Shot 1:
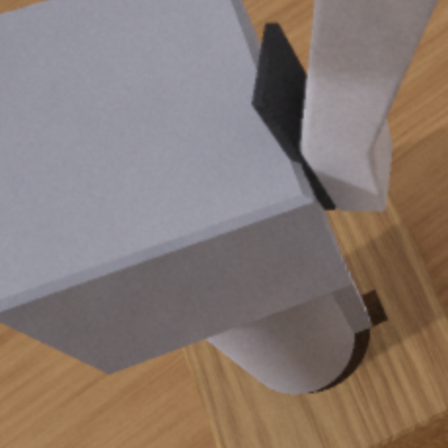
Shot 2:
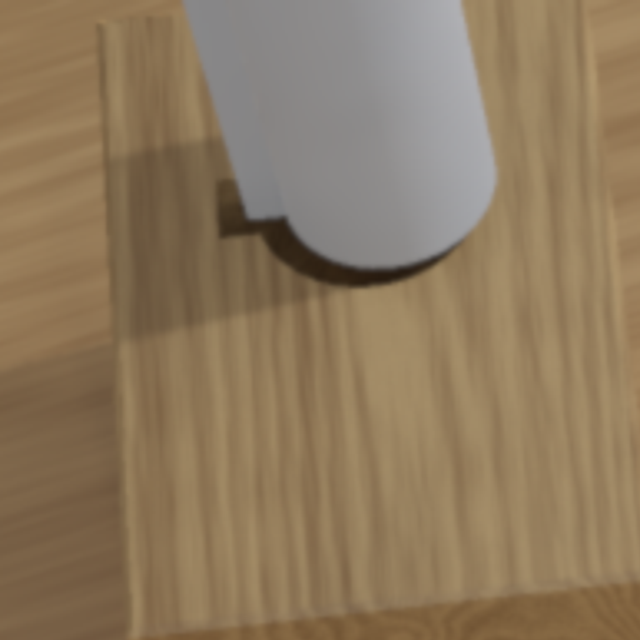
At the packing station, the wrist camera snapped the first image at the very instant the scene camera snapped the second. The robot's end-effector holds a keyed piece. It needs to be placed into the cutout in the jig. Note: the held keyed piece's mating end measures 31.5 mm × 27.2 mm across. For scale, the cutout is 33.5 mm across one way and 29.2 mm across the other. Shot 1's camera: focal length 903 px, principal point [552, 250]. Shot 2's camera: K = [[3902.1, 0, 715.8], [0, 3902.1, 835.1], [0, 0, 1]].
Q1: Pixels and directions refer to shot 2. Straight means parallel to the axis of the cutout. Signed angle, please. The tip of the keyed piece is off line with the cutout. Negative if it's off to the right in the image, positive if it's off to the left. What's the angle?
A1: -2.8°
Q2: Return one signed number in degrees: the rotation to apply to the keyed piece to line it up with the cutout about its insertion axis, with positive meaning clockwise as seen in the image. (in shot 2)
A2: -2.9
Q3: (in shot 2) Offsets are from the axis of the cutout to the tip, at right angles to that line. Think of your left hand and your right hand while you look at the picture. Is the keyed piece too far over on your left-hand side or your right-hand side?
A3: It's too far over on the right-hand side.
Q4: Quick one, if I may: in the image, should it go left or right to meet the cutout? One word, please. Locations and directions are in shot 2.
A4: left
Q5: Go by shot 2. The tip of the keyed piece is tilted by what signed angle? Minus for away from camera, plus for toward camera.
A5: +4.0°
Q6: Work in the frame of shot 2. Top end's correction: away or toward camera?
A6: toward
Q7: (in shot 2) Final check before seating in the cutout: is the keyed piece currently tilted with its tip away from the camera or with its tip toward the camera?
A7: It is tilted with its tip 4.0° toward the camera.
